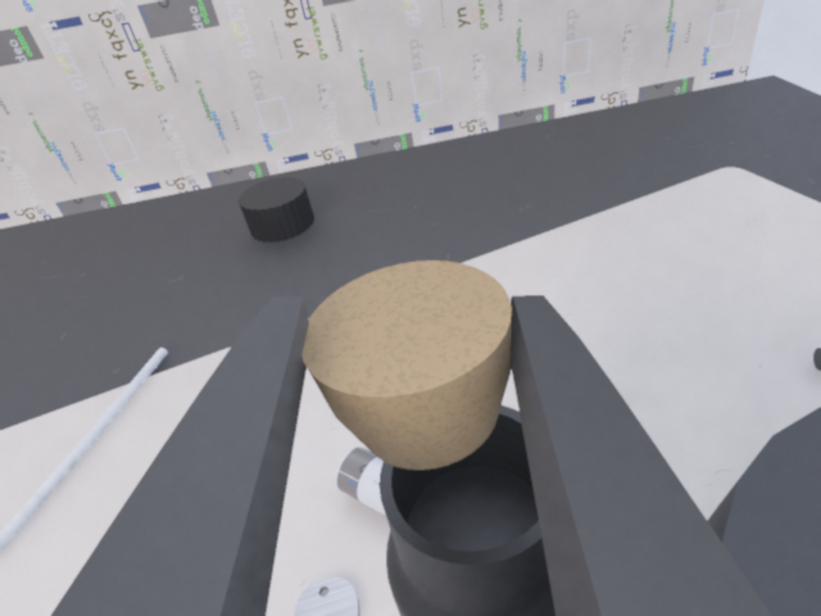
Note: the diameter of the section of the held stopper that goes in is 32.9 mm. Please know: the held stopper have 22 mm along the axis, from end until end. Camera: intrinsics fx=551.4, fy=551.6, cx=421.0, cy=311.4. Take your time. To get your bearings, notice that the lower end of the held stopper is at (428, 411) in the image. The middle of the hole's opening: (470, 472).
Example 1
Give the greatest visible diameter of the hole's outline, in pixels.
162 px

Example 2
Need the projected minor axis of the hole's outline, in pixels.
140 px

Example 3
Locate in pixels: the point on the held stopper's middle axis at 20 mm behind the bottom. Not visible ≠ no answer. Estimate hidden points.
(406, 329)

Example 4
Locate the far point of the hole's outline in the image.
(458, 411)

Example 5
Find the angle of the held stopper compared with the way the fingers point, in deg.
94 degrees

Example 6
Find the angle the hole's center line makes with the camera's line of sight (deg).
34 degrees

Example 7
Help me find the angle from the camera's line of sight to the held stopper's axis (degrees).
44 degrees

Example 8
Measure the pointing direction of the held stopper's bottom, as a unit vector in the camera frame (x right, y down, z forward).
[0.19, 0.79, 0.59]

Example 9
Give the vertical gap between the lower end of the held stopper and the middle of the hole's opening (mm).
20 mm

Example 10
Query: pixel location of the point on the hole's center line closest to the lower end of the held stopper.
(462, 409)

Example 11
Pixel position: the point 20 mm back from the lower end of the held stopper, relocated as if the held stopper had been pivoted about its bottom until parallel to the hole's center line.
(413, 332)

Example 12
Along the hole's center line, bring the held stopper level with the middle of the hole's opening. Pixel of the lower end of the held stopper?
(440, 474)

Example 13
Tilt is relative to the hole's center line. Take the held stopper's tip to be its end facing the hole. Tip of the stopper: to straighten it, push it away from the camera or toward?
Away

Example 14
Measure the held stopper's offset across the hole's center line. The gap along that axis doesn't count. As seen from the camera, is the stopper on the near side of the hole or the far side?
far

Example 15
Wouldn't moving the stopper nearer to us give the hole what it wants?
Yes

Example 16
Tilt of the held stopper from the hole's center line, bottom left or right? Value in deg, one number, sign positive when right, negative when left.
3

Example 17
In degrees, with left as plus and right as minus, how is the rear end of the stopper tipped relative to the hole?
+3°
